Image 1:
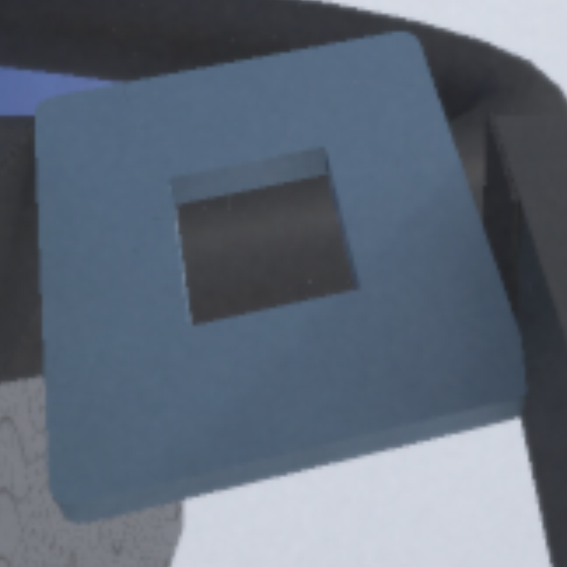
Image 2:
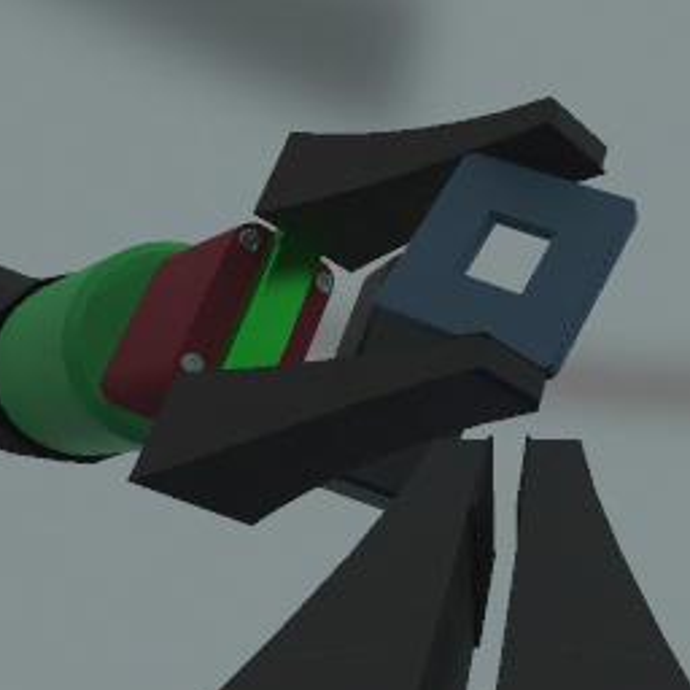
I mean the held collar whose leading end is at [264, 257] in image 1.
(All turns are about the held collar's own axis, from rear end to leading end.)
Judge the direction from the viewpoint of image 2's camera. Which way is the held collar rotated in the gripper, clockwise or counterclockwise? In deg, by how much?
13 deg clockwise

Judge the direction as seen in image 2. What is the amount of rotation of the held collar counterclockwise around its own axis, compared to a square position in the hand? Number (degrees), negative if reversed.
-13

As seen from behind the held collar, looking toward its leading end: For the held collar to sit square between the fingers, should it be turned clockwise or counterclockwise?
clockwise

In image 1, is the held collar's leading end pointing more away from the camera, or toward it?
away
